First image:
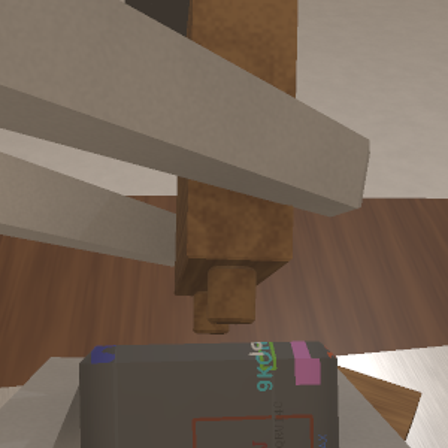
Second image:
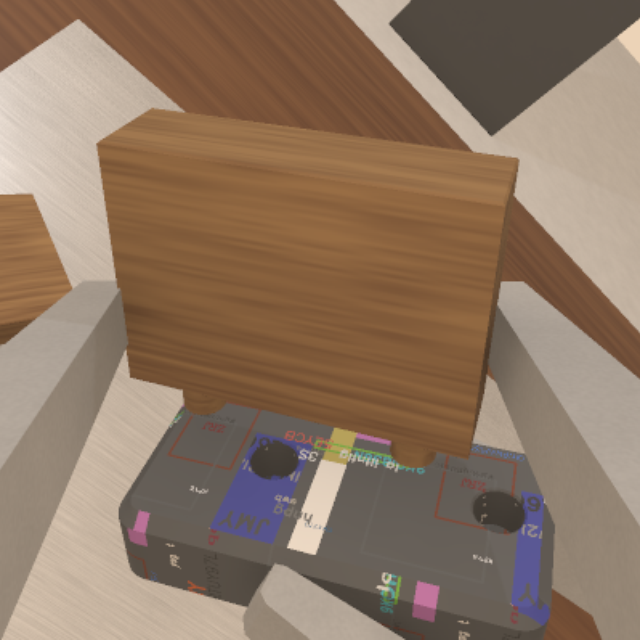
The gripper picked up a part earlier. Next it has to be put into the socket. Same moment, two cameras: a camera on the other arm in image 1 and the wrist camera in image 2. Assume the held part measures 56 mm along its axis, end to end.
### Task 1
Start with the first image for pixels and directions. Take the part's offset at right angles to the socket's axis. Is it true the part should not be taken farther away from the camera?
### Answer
Yes

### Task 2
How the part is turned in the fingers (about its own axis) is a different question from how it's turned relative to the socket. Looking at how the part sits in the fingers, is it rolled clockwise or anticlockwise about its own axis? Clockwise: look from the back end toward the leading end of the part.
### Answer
Clockwise

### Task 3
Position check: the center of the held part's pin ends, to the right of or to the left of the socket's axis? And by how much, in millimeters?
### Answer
3.7 mm right

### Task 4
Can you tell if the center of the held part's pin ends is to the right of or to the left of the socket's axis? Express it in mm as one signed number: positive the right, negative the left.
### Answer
3.7

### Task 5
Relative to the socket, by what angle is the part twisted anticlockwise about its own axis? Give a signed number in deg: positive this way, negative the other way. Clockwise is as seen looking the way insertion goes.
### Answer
-2

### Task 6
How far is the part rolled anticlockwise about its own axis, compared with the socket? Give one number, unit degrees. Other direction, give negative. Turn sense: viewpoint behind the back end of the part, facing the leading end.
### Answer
-2

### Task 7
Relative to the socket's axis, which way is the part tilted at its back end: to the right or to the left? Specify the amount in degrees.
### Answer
3 degrees right

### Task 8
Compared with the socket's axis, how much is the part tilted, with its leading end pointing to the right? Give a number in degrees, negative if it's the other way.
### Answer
-3
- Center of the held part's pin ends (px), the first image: (219, 329)
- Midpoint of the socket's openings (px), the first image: (200, 347)
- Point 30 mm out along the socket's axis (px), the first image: (196, 177)
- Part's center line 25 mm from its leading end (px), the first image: (222, 204)
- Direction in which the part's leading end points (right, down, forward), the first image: [-0.02, 1.00, -0.01]
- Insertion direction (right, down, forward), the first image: [0.02, 1.00, 0.00]
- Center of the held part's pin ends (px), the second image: (305, 427)
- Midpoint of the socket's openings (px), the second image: (382, 483)
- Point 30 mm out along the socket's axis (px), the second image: (390, 355)
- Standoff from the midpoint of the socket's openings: 3.9 mm
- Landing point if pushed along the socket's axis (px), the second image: (305, 441)
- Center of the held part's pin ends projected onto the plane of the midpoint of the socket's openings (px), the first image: (220, 348)

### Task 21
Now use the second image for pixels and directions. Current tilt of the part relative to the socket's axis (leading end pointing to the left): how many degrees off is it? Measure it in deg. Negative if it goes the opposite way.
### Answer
1

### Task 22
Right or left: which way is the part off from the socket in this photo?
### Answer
It's off to the left.

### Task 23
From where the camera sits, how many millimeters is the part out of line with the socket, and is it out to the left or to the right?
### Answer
14.5 mm, to the left
